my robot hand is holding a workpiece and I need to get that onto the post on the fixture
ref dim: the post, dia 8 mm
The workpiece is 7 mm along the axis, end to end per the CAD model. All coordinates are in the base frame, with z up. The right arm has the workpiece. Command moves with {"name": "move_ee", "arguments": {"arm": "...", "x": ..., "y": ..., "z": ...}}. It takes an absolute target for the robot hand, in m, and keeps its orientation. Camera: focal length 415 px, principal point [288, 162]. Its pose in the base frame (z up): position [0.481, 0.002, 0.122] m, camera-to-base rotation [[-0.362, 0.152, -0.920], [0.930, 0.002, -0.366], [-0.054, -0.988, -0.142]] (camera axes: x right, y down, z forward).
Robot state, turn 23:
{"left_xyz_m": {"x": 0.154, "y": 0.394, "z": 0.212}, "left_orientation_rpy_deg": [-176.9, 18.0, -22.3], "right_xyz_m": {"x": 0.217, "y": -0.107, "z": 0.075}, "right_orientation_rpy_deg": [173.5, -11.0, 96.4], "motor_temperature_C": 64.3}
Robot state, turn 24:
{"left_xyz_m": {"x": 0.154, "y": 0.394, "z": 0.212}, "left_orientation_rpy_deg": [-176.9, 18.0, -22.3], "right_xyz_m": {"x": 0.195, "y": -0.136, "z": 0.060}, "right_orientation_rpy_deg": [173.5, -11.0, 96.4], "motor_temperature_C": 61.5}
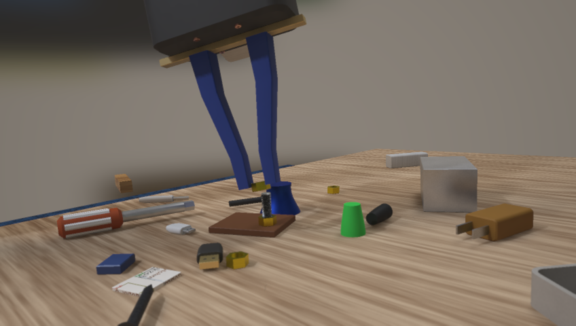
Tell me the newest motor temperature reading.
61.5 C
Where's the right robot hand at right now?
{"x": 0.195, "y": -0.136, "z": 0.060}
